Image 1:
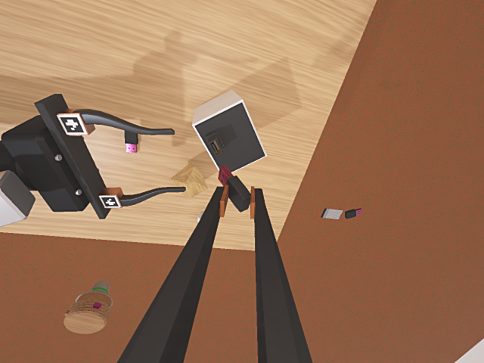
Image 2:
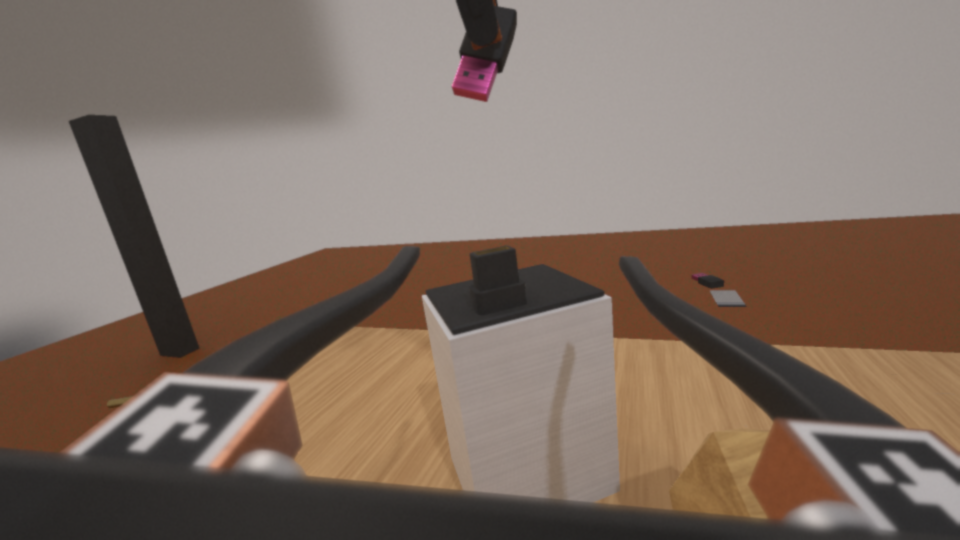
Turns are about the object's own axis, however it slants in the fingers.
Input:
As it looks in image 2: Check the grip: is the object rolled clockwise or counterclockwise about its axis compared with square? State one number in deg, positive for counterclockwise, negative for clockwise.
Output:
12
